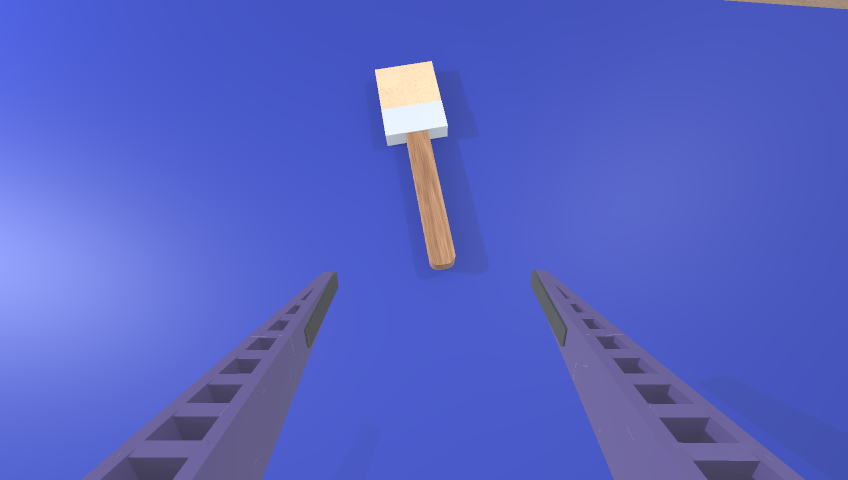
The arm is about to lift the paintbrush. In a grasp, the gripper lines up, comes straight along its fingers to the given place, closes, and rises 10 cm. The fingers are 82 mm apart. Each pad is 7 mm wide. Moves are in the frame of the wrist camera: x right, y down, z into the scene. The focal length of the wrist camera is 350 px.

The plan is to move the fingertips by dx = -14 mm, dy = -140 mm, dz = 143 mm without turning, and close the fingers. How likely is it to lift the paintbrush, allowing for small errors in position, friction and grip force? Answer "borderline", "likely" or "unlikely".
likely

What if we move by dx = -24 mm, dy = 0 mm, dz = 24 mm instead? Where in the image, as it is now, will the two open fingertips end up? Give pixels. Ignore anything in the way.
(300, 273) and (466, 272)

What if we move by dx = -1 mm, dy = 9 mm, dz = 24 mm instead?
(348, 291) and (515, 290)

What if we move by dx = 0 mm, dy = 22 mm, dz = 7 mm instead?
(341, 327) and (526, 326)

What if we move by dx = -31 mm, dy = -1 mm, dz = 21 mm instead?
(284, 273) and (453, 271)
